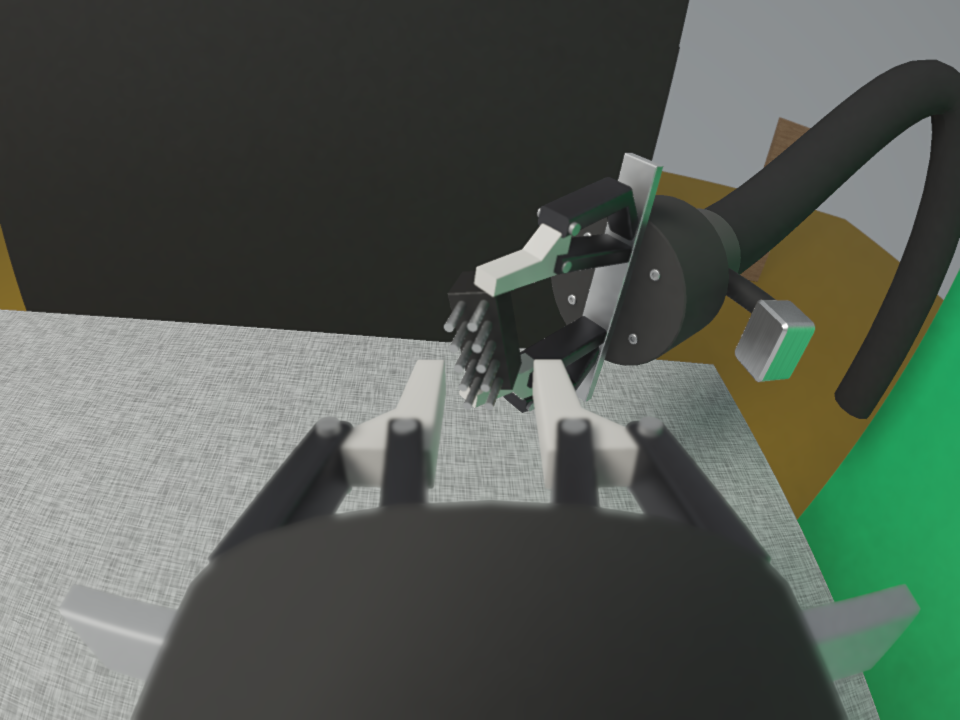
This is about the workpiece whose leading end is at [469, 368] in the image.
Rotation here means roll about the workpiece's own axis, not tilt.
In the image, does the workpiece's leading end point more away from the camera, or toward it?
toward
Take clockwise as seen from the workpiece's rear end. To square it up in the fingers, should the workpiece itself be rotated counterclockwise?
yes
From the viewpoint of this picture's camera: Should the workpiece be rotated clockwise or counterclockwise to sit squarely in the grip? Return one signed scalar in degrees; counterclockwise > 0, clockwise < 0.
-18
